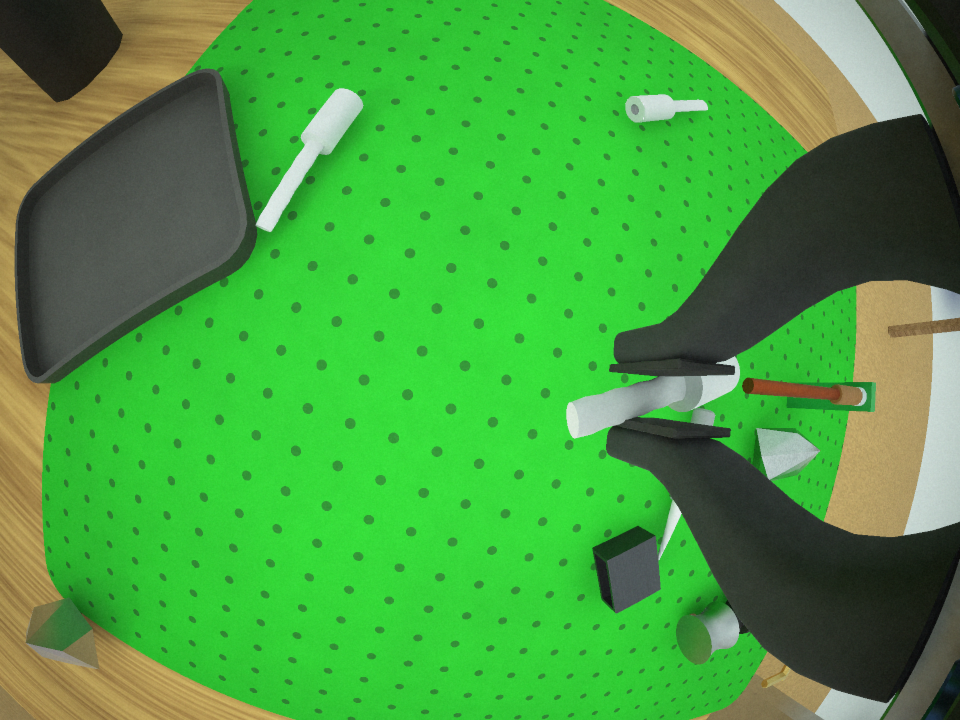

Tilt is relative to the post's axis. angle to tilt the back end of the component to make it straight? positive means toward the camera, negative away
-17.1°
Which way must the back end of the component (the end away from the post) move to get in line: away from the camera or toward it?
Away from the camera
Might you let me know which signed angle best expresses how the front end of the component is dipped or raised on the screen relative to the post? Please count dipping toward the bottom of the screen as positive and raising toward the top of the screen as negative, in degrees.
-12.0°
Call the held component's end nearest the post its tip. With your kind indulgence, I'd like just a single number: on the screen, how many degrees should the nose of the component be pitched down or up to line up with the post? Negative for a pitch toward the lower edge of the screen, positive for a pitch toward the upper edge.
-12.0°
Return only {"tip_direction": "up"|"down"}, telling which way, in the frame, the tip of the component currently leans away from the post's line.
{"tip_direction": "up"}
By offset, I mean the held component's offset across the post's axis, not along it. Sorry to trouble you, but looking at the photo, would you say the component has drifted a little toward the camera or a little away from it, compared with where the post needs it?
away
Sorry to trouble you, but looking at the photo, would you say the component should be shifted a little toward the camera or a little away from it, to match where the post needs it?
toward
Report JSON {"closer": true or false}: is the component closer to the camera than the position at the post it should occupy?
{"closer": false}
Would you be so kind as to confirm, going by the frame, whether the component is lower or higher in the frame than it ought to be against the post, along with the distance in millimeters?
Higher, 4 mm
